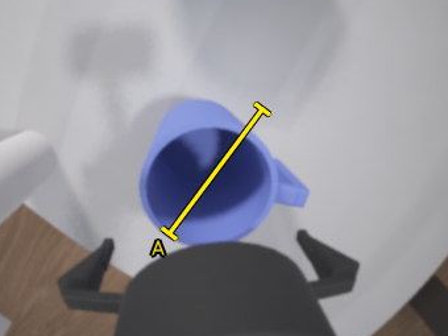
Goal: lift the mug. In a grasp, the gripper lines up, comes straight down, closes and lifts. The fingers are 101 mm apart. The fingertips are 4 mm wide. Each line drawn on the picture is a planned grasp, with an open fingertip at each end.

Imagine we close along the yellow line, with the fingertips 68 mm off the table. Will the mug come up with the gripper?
Yes
